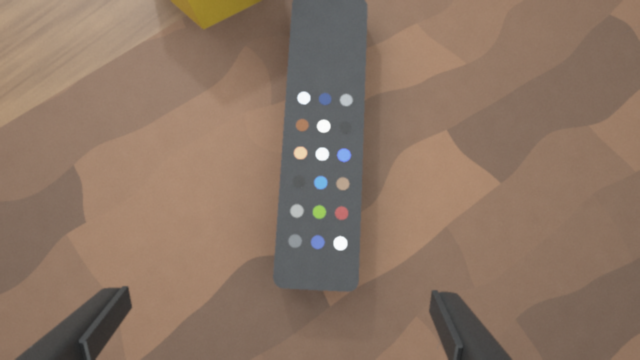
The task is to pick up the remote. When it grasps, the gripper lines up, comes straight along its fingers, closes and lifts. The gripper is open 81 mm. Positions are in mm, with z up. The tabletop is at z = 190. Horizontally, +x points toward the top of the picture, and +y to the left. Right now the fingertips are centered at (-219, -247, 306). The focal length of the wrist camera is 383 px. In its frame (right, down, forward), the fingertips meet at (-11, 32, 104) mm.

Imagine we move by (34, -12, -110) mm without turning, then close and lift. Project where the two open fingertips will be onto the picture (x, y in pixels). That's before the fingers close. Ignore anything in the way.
(250, 210) and (392, 212)

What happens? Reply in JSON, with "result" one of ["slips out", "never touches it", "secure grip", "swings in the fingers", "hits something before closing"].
{"result": "secure grip"}
